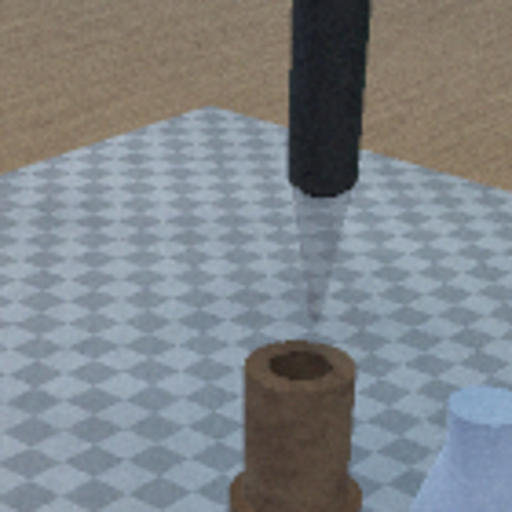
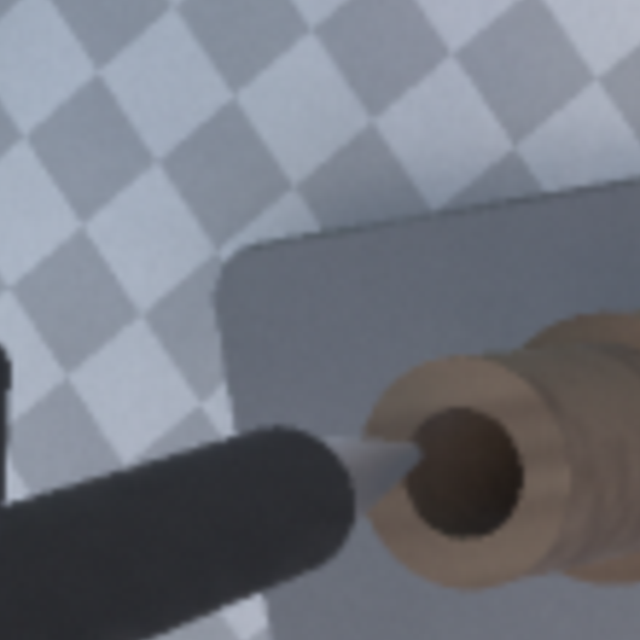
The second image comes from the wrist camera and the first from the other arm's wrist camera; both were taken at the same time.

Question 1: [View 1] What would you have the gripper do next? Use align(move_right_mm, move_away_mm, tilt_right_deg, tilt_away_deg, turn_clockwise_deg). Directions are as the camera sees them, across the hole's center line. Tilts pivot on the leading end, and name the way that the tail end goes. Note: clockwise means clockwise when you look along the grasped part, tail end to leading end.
align(-1.6, -0.5, 0, 11, 0)
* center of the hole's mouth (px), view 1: x=300, y=365
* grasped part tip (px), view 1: x=314, y=319
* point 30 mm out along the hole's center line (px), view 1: x=309, y=116
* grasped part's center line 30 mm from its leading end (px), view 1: x=327, y=75
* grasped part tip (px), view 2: x=409, y=454
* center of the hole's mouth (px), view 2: x=462, y=473
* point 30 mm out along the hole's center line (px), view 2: x=166, y=523
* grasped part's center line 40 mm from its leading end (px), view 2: x=98, y=567
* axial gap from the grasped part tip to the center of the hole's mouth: 6.1 mm
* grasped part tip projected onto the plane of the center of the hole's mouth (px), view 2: x=462, y=446
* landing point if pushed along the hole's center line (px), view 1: x=312, y=364
